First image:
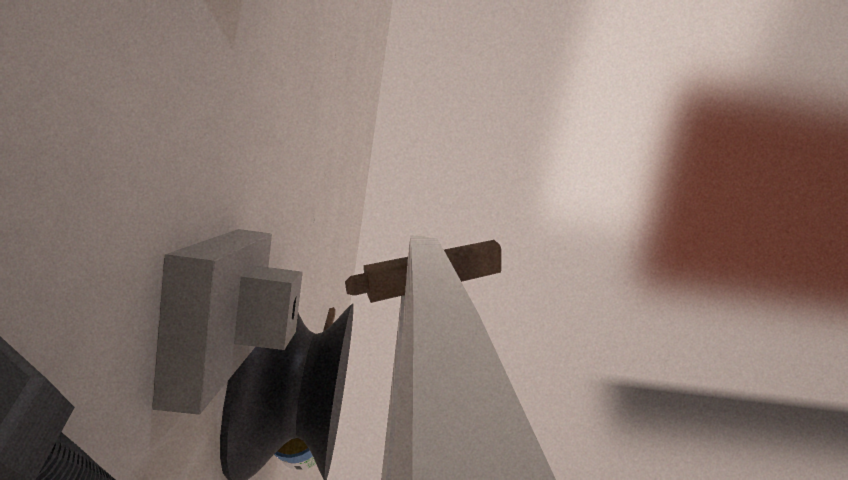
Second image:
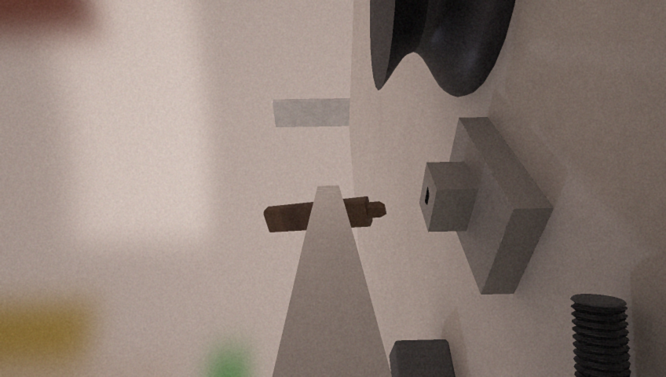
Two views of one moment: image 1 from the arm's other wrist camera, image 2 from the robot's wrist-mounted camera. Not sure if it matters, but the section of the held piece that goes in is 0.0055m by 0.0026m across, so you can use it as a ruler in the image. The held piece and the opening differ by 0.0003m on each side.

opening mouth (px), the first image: (293, 308)
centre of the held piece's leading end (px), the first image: (346, 288)
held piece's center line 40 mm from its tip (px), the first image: (490, 257)
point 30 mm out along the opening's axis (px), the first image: (413, 323)
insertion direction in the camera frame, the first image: [-0.99, -0.14, -0.08]
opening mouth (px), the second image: (427, 197)
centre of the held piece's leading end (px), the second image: (385, 210)
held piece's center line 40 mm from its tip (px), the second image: (274, 219)
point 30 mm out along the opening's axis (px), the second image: (328, 198)
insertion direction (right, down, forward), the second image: [1.00, -0.02, 0.01]
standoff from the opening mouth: 12.1 mm
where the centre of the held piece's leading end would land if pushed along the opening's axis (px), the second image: (423, 209)
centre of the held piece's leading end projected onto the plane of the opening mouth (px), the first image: (298, 282)
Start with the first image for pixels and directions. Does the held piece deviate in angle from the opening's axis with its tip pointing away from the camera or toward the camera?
toward
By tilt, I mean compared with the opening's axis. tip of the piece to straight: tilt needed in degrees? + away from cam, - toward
+9°
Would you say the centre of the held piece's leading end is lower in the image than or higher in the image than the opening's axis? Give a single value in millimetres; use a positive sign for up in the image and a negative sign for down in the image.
6.6
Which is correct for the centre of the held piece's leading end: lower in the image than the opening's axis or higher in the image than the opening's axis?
higher
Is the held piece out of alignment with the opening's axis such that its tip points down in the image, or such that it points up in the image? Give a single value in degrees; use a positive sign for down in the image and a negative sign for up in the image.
20
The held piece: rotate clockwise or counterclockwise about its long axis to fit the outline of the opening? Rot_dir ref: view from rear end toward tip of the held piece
clockwise
